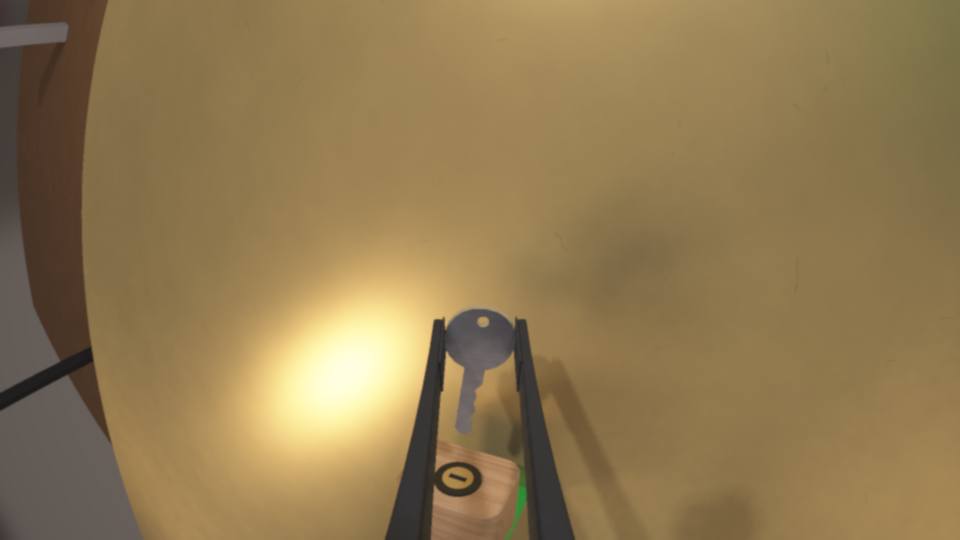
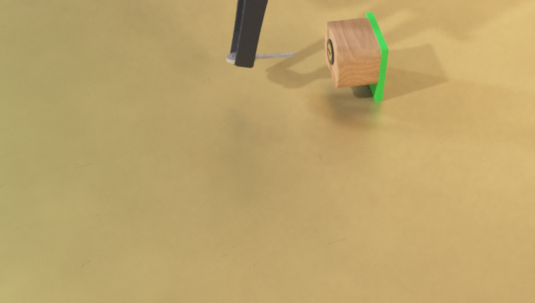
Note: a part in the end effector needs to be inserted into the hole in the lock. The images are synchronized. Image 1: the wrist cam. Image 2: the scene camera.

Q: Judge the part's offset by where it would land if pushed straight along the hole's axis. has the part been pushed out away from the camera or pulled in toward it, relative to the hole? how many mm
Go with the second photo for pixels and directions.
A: pushed out away from the camera, 2.1 mm
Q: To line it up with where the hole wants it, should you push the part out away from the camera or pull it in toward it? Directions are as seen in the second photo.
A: Pull in
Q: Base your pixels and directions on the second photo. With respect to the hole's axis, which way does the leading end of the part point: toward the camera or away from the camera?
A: Toward
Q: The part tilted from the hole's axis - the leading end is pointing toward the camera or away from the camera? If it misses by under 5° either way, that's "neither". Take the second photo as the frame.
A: Toward
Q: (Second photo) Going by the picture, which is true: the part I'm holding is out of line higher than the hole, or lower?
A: higher
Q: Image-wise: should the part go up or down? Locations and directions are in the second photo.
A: Down
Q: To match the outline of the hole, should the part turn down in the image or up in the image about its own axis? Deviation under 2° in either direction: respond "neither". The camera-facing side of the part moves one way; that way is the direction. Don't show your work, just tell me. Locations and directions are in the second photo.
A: Down
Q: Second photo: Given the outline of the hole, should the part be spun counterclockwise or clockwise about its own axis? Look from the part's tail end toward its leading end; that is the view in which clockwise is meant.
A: Clockwise
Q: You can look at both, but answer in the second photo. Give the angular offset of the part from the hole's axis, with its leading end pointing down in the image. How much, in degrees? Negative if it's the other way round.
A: 3
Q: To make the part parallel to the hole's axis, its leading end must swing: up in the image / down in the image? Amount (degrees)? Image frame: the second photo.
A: Up, 3°
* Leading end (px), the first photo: [463, 432]
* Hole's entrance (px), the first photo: [457, 477]
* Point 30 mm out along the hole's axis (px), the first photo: [457, 426]
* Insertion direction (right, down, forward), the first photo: [-0.02, 0.94, 0.33]
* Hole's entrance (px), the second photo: [329, 52]
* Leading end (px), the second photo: [295, 54]
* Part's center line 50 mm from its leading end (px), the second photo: [233, 58]
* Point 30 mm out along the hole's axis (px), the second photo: [293, 56]
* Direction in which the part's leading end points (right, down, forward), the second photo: [1.00, -0.06, 0.00]
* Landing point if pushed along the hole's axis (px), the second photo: [328, 50]
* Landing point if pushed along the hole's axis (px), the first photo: [463, 479]
